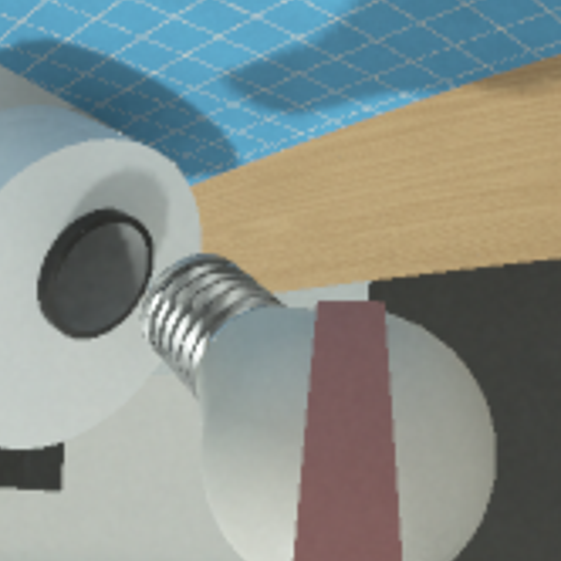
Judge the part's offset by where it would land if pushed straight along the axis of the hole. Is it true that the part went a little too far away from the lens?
Yes

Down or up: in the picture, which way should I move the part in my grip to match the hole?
down

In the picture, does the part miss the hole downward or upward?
It misses upward in the picture.

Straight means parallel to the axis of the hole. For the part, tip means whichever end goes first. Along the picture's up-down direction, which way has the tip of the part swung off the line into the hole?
Upward

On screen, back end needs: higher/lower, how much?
Higher, 8.3°

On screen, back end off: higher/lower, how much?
Lower, 8.3°

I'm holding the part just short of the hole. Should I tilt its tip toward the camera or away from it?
Toward the camera.
